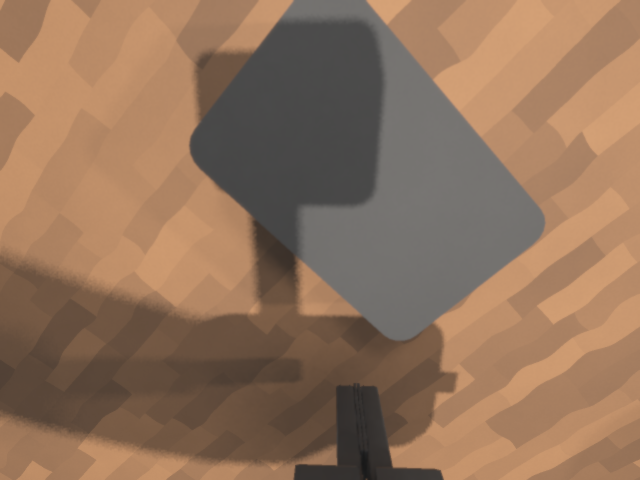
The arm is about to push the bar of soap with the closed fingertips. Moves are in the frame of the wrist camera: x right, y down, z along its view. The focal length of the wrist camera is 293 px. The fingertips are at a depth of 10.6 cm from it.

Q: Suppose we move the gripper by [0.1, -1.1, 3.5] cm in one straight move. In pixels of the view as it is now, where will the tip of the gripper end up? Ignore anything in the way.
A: [349, 333]

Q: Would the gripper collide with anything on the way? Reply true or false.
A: true

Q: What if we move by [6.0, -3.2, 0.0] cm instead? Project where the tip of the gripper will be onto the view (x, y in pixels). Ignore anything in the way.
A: [522, 307]

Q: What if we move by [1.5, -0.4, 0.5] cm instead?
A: [393, 377]

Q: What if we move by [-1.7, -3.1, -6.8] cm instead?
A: [287, 434]

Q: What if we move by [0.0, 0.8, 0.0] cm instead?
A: [355, 418]

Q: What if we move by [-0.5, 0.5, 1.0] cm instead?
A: [339, 393]
